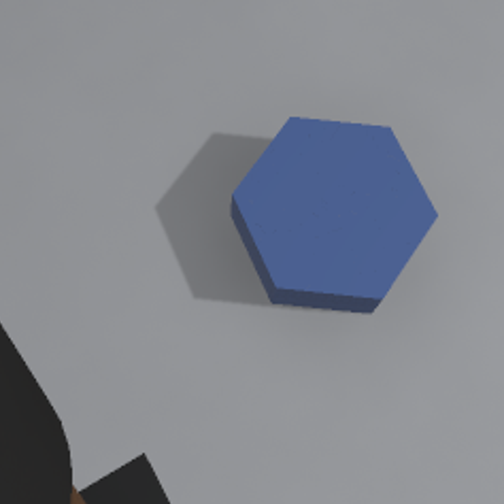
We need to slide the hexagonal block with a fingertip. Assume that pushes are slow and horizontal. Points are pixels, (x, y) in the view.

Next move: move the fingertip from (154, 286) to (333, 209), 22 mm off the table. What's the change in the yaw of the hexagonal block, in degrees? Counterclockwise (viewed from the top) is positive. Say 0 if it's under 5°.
0
